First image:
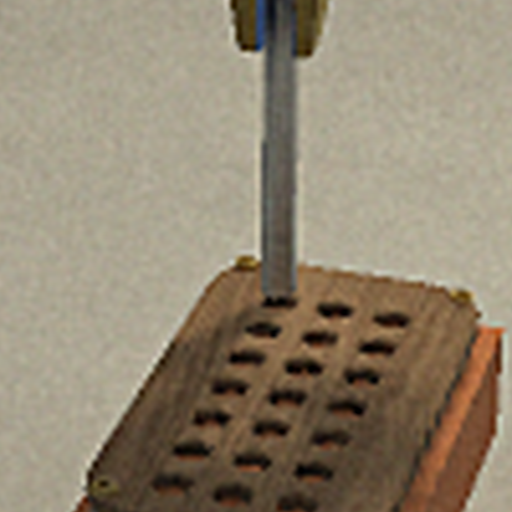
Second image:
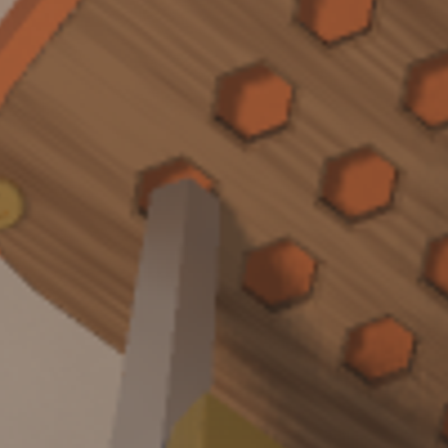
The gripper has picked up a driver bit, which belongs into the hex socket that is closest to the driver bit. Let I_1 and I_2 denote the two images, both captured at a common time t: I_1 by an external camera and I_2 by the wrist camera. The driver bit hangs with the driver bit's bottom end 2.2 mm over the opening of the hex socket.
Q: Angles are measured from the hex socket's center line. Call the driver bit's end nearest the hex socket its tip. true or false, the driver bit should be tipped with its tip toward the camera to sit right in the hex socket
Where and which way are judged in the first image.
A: false

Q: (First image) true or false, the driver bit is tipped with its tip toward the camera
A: true
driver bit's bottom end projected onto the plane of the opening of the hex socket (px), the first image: (277, 302)
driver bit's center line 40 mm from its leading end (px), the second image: (164, 386)
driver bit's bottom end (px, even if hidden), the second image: (182, 212)

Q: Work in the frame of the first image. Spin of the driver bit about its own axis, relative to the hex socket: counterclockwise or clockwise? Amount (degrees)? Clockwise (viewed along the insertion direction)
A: 0°

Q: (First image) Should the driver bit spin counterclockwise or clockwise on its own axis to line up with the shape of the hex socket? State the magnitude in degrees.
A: 0°
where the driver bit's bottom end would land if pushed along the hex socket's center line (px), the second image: (182, 205)
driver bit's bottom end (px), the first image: (278, 293)
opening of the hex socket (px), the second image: (176, 200)
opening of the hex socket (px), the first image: (278, 300)
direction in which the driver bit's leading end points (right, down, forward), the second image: [0.08, -0.40, 0.91]

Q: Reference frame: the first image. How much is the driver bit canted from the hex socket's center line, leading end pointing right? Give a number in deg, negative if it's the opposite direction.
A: +1

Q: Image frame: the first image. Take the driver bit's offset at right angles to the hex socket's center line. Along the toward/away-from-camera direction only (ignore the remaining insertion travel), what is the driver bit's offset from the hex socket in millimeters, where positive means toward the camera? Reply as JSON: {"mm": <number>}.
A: {"mm": 0.8}

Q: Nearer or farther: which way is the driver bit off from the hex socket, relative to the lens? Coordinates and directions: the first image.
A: Nearer
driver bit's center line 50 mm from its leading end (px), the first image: (281, 67)
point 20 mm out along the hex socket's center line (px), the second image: (178, 275)
